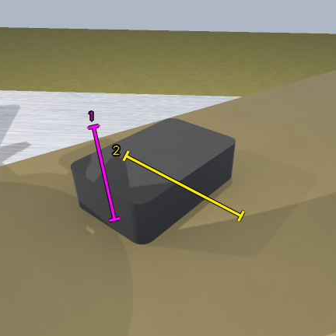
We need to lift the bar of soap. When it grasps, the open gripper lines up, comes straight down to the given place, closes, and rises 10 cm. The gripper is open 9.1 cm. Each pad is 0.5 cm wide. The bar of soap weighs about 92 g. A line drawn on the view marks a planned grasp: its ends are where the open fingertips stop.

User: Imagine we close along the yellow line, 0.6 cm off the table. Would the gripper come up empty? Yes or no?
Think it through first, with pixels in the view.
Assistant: Open fingertips: (126, 155) and (241, 216)
Way in: clear.
The fingers overlap it by 1.9 cm from their tips.
Width at the pads: 5.5 cm
Once gripped, the pads press on it head-on.
Weight: about 92 g
Center of mass: (159, 170), 0.4 cm horizontally from the middle of where it's gripped
The pads can hold that.
Answer: No
